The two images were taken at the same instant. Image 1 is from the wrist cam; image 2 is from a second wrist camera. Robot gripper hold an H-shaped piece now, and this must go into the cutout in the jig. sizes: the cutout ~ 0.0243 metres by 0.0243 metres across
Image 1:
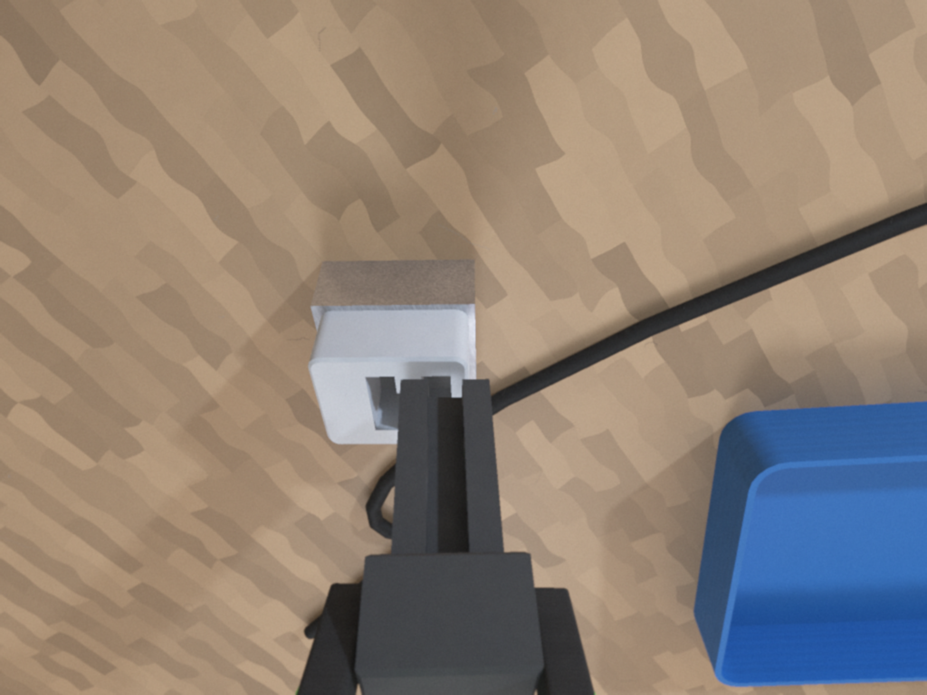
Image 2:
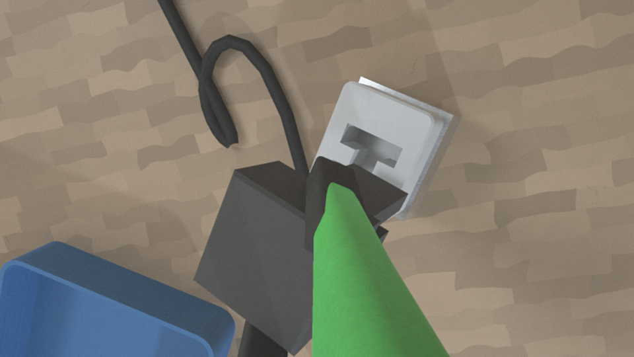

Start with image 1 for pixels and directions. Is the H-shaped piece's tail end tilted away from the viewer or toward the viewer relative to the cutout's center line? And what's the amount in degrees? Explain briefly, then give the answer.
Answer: If it were straight, the H-shaped piece would be seen about 50° from end-on
It's seen about 50° from end-on
Its tail end leans 50 - 50 = 0°
So: 0°
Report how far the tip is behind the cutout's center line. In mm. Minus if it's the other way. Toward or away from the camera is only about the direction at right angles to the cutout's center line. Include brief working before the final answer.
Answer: Image 1: tip at (444, 408), cutout at (411, 404)
Image 2: tip at (367, 204), cutout at (362, 163)
Let g be the gap along the axis, d the offset away from image 1's camera, and s the offset to the right in image 1
s ≈ 9.5 mm
In image 1 it looks 0.2 mm out along the axis: 0.76 g + 0.65 d - 0.02 s = 0.2
In image 2 it looks 15.2 mm across the axis (down is positive): -0.68 d + 0.73 s = 15.2
Solving: g = 10.9 mm, d = -12.2 mm
So: -12.2
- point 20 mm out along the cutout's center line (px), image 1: (405, 460)
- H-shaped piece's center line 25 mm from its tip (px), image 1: (446, 487)
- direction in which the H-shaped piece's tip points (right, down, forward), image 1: [-0.03, -0.69, 0.72]
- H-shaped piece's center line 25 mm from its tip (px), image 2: (341, 219)
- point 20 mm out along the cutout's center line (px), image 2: (344, 167)
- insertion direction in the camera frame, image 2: [0.42, -0.10, 0.90]
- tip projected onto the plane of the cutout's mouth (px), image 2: (376, 200)
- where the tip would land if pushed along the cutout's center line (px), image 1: (446, 378)
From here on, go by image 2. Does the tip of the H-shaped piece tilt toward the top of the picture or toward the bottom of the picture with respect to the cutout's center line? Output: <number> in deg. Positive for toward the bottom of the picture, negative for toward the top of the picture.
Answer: -2
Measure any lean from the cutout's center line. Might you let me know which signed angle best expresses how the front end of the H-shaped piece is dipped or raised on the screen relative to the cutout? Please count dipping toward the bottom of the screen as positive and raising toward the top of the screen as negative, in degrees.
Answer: -2°
